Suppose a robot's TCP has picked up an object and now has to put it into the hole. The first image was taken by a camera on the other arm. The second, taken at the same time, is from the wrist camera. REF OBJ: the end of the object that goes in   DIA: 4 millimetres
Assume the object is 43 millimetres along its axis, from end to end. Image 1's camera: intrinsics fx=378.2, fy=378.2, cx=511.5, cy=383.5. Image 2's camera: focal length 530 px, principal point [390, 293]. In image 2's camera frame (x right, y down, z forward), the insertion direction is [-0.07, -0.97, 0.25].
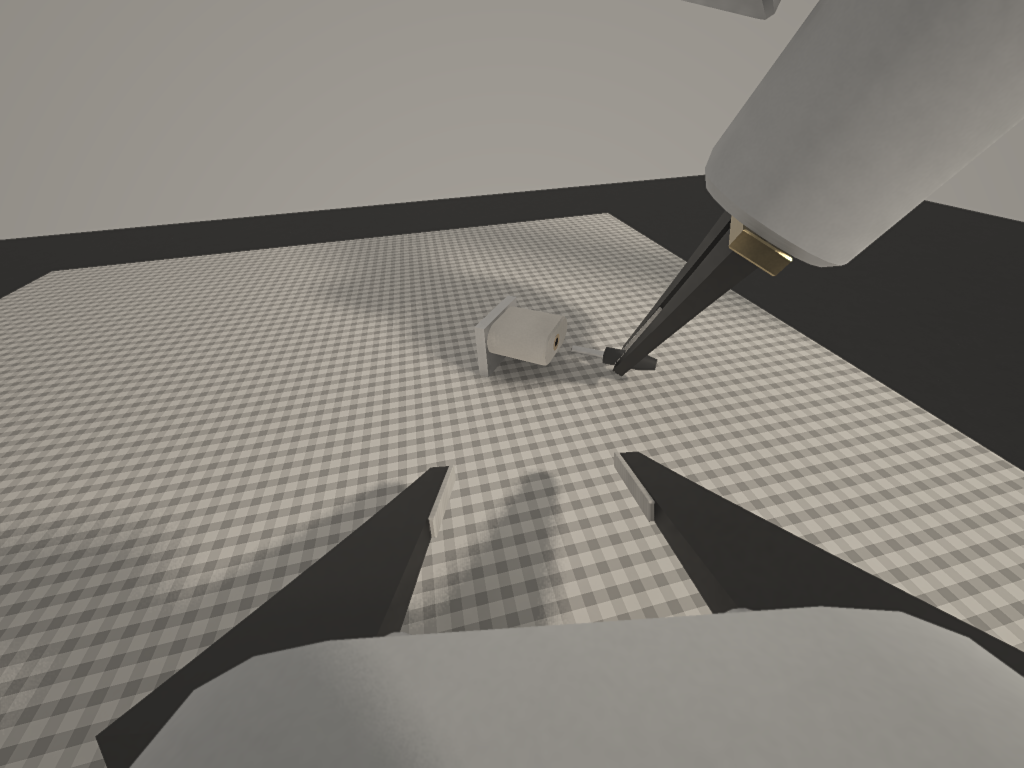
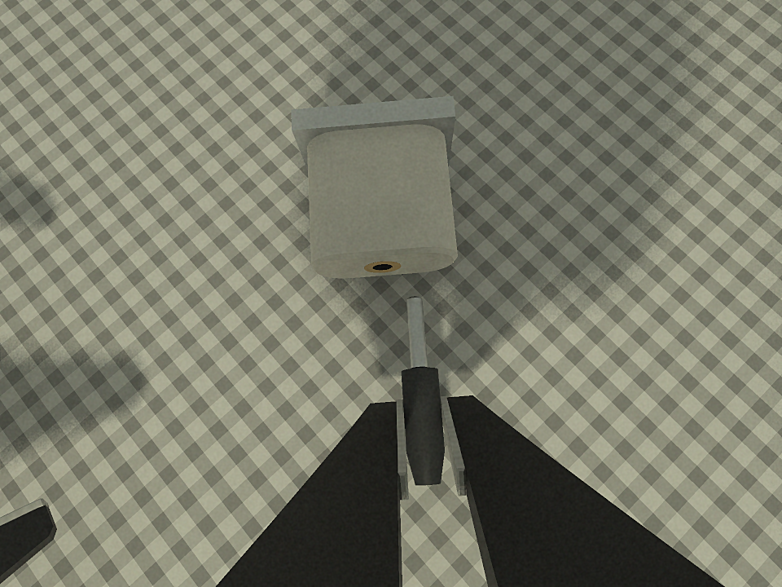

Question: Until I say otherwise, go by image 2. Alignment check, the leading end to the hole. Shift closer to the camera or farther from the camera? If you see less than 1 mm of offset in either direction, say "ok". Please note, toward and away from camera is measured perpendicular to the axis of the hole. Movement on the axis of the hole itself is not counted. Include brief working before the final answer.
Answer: Image 2: leading end at [414, 297], hole at [382, 267]
Image 1: leading end at [571, 348], hole at [556, 342]
Let g be the gap along the axis, d the offset away from image 2's camera, and s the offset to the right in image 2
s ≈ 7.1 mm
In image 2 it looks 8.0 mm out along the axis: 0.95 g + 0.3 d - 0.01 s = 8.0
In image 1 it looks 1.7 mm across the axis (down is positive): 0.83 d - 0.56 s = 1.7
Solving: g = 6.3 mm, d = 6.8 mm
Answer: closer

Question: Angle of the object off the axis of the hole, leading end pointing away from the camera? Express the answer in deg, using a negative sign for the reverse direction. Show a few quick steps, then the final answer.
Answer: If it were straight, the object would be seen about 76° from end-on
It's seen about 74° from end-on
Its tail end leans 76 - 74 = 2° closer to the camera, so its leading end points farther from the camera
Answer: 2

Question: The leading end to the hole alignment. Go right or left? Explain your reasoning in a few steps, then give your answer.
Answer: Leading end at [414, 297], hole at [382, 267]
Gap along the axis ≈ 6.4 mm
Pushed straight in, it lands at [412, 273]
Its miss has a component of 29.0 px right
Scale that way ≈ 4.1 px/mm
Offset = 29.0 / 4.1 = 7.1 mm
Answer: left
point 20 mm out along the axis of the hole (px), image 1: [594, 350]
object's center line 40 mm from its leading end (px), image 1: [648, 363]
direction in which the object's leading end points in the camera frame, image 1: [-0.90, -0.22, 0.39]
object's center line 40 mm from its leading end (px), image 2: [426, 468]
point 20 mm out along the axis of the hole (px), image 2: [388, 350]
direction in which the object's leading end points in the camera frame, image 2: [-0.06, -0.96, 0.29]
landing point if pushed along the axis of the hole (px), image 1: [560, 346]

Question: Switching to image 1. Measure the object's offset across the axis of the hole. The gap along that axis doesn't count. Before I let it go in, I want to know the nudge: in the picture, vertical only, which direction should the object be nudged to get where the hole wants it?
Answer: Up

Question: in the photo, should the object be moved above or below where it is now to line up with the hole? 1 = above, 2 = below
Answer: 1
